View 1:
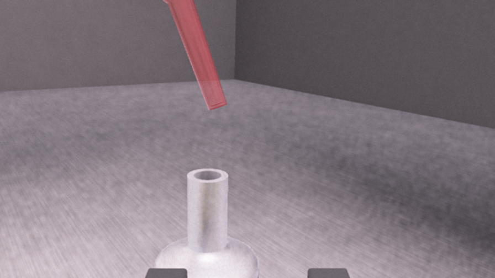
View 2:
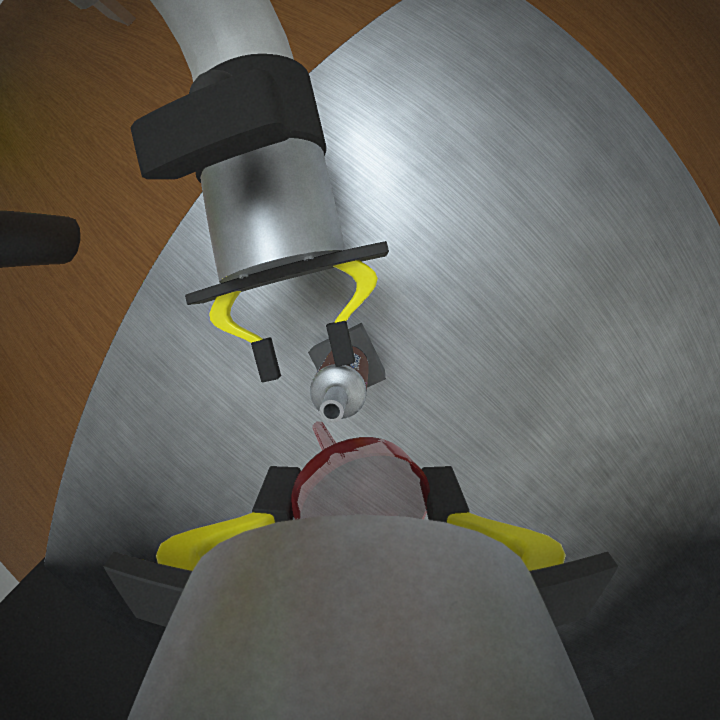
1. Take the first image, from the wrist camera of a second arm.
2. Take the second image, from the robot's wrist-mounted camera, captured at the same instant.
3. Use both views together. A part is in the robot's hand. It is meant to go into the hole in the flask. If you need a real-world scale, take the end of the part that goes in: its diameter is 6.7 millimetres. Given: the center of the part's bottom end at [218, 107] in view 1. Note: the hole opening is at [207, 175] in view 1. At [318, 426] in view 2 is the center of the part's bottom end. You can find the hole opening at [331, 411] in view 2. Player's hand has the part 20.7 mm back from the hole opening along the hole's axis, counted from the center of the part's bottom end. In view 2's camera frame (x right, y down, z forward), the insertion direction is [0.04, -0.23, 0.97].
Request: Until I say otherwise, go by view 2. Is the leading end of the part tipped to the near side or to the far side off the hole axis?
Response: far side
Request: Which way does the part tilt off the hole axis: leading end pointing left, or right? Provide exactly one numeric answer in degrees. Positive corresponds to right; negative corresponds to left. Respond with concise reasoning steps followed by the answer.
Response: Leading end at [318, 426]
50 mm back along its center line: [352, 489]
If it were straight, that would be at [293, 492]
The difference has a component of 54.7 px right
At about 3.27 px/mm, that's 54.7 / 3.27 = 16.7 mm
Its rear end leans asin(16.7 / 50) = 20° that way, so its leading end points left
Answer: -20
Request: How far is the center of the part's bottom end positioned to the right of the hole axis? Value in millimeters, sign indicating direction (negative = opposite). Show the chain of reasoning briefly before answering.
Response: Leading end at [318, 426], hole at [331, 411]
Gap along the axis ≈ 20.7 mm
Pushed straight in, it lands at [325, 409]
Its miss has a component of 6.6 px left
Scale that way ≈ 2.05 px/mm
Offset = 6.6 / 2.05 = 3.2 mm
Answer: -3.2
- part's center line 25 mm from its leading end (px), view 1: [186, 18]
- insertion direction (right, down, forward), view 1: [-0.03, 0.97, 0.25]
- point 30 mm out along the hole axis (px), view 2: [322, 438]
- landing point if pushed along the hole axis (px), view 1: [217, 177]
